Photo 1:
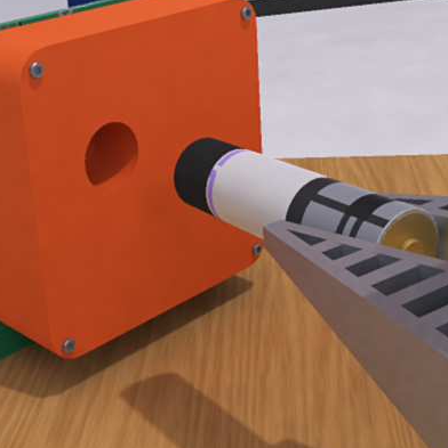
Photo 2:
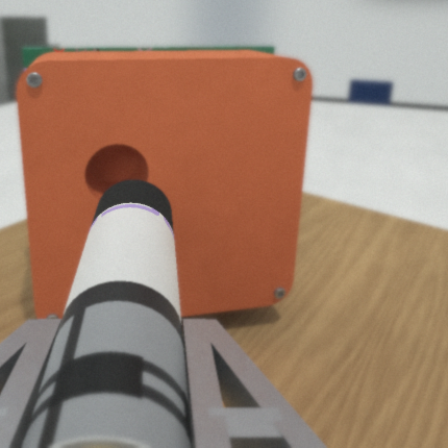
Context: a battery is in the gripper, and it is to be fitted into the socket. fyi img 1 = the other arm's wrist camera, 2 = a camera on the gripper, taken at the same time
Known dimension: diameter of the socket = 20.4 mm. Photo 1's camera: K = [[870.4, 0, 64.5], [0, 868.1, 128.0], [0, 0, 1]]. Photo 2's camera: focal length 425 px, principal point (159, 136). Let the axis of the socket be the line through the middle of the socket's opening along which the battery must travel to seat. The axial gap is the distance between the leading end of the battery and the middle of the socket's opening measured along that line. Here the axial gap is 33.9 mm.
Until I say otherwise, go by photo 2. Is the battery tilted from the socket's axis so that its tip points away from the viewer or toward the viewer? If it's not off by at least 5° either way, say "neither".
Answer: neither
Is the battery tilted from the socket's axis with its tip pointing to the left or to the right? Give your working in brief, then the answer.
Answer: Tip at (134, 214)
50 mm back along its center line: (115, 384)
If it were straight, that would be at (182, 380)
The difference has a component of 66.0 px to the left
At about 7.81 px/mm, that's 66.0 / 7.81 = 8.5 mm
Its tail end leans asin(8.5 / 50) = 10° that way, so its tip points to the right
Answer: right
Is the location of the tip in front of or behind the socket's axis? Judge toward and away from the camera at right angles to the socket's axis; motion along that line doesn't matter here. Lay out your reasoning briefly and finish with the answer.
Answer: Photo 2: tip at (134, 214), socket at (117, 174)
Photo 1: tip at (202, 171), socket at (112, 156)
Let g be the gap along the axis, d the offset away from photo 2's camera, and s the offset to the right in photo 2
s ≈ 1.6 mm
In photo 2 it looks 10.3 mm out along the axis: 0.36 g + 0.93 d - 0.02 s = 10.3
In photo 1 it looks 23.2 mm out along the axis: 0.68 g + 0.48 d + 0.55 s = 23.2
Solving: g = 34.4 mm, d = -2.2 mm
Answer: in front
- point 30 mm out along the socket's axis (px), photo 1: (188, 178)
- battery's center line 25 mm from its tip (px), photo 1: (267, 198)
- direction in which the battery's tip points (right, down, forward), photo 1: [-0.47, -0.20, 0.86]
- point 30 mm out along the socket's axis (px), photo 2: (127, 215)
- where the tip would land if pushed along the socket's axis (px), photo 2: (120, 167)
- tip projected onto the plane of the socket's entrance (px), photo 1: (114, 148)
